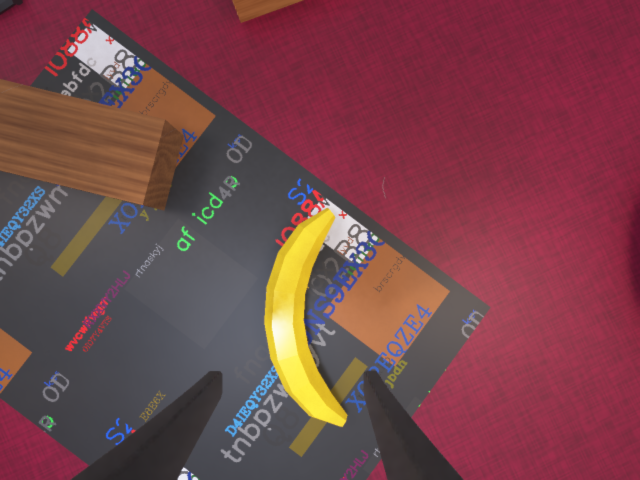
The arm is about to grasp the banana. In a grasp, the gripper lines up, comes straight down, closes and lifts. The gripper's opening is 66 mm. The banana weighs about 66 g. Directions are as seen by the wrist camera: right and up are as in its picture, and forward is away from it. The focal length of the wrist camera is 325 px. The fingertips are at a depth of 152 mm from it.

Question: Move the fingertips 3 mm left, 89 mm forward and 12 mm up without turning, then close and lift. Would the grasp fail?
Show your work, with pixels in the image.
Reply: Open fingertips: (253, 314) and (342, 314)
Their height above the table: 7 mm
Way in: clear.
The fingers overlap it by 18 mm from their tips.
Width at the pads: 28 mm
Once gripped, the pads press on it head-on.
Weight: about 66 g
Center of mass: (297, 320), 9 mm horizontally from the middle of where it's gripped
The pads can hold that.
Answer: No.

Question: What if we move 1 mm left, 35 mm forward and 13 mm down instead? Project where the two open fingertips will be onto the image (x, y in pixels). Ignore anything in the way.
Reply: (239, 378) and (354, 378)

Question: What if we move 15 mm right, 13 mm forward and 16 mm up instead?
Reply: (259, 339) and (388, 339)
